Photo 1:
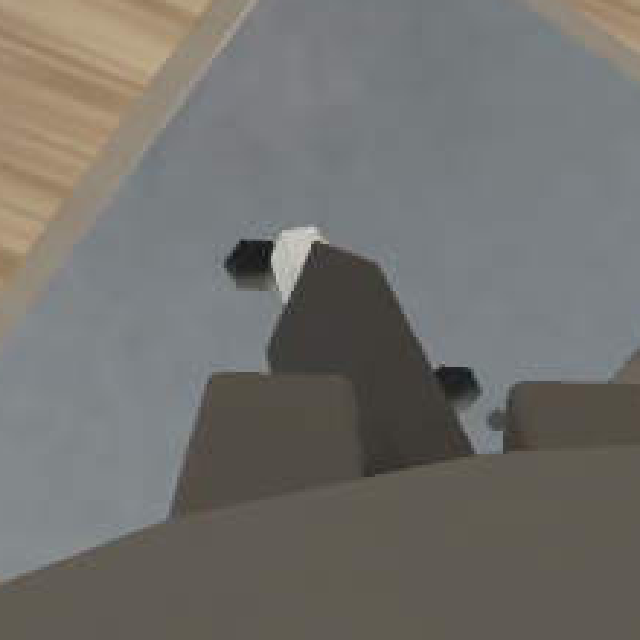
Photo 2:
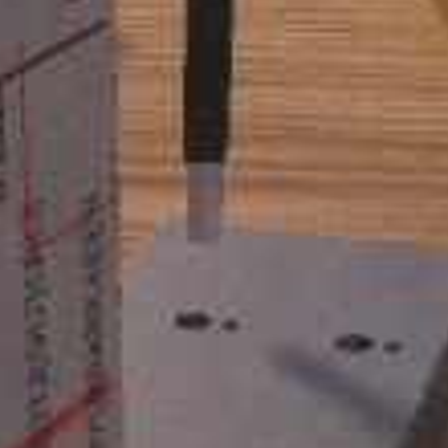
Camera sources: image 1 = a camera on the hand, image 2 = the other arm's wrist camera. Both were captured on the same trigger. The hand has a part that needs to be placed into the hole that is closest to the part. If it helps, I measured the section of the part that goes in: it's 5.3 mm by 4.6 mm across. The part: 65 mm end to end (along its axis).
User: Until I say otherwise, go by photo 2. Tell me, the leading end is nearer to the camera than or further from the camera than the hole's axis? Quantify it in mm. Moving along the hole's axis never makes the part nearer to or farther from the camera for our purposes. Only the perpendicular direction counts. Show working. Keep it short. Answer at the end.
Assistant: Photo 2: leading end at (204, 239), hole at (192, 321)
Photo 1: leading end at (301, 253), hole at (254, 265)
Let g be the gap along the axis, d the offset away from photo 2's camera, and s the offset to the right in photo 2
s ≈ 1.6 mm
In photo 2 it looks 10.9 mm out along the axis: 0.89 g + 0.45 d = 10.9
In photo 1 it looks -0.5 mm out along the axis: 0.42 g - 0.82 d + 0.39 s = -0.5
Solving: g = 9.2 mm, d = 6.1 mm
So: 6.1 mm further
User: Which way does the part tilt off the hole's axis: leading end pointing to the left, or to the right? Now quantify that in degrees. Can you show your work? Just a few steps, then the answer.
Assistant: Leading end at (204, 239)
30 mm back along its center line: (209, 20)
If it were straight, that would be at (204, 26)
The difference has a component of 5.7 px to the right
At about 7.8 px/mm, that's 5.7 / 7.8 = 0.7 mm
Its tail end leans asin(0.7 / 30) = 1° that way, so its leading end points to the left
So: 1° left
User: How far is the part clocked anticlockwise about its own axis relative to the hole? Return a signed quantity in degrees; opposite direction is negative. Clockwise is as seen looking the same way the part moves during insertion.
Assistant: 13
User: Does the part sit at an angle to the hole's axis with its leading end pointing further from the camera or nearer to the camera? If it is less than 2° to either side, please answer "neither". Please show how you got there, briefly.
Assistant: If it were straight, the part would be seen about 65° from end-on
It's seen about 70° from end-on
Its tail end leans 70 - 65 = 5° further from the camera, so its leading end points nearer to the camera
So: Nearer
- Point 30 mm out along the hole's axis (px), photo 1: (275, 432)
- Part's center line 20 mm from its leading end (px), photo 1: (335, 345)
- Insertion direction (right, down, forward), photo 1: [-0.03, -0.38, 0.92]
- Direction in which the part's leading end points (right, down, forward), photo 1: [-0.08, -0.31, 0.95]
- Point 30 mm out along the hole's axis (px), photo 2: (191, 110)
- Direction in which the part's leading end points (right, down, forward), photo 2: [-0.01, 0.94, 0.34]
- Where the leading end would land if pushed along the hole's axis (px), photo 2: (204, 301)
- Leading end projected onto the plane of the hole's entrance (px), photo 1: (293, 209)
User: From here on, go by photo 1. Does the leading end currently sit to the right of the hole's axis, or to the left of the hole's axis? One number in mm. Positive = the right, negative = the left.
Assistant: 4.1
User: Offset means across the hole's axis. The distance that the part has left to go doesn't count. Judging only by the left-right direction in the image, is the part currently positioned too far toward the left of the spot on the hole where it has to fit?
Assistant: No
